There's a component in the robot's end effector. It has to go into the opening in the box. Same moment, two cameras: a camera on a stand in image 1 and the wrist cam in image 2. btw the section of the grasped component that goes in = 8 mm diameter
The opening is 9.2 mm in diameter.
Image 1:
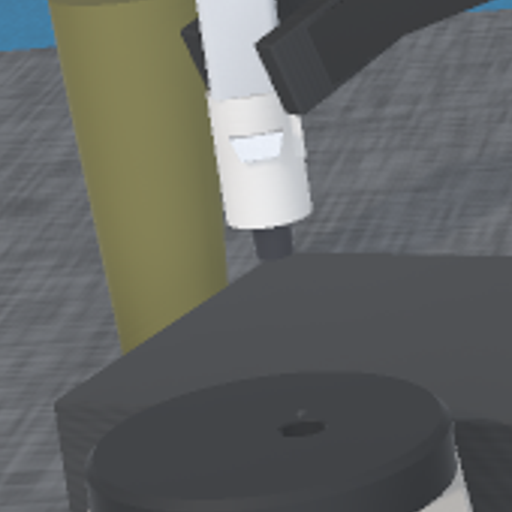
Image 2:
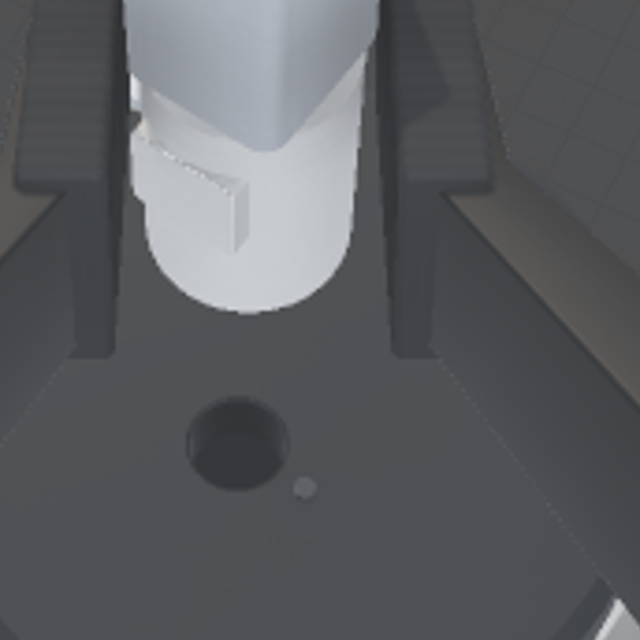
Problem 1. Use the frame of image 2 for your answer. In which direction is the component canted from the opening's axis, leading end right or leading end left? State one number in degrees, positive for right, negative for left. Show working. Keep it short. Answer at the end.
Leading end at (247, 267)
30 mm back along its center line: (251, 73)
If it were straight, that would be at (249, 80)
The difference has a component of 2.3 px right
At about 13.6 px/mm, that's 2.3 / 13.6 = 0.2 mm
Its rear end leans asin(0.2 / 30) = 0° that way
Answer: 0

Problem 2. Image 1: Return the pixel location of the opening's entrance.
(302, 427)

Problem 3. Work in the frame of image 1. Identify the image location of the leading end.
(275, 254)

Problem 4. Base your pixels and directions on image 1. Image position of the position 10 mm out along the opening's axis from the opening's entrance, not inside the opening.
(296, 379)

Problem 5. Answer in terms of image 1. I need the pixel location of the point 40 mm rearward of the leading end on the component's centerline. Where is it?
(244, 56)

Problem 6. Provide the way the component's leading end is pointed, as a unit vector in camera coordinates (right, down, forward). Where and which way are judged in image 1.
[0.12, 0.96, 0.25]

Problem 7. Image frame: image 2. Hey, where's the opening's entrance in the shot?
(237, 443)

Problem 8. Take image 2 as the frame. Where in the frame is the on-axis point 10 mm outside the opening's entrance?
(237, 399)

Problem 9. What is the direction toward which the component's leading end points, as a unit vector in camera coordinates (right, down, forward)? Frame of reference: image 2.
[-0.01, 0.57, 0.82]

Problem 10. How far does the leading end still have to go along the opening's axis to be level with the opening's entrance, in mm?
35.9 mm

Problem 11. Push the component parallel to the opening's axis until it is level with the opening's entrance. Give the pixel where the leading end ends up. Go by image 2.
(246, 440)

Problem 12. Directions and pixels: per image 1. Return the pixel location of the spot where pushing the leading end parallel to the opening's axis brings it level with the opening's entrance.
(299, 427)
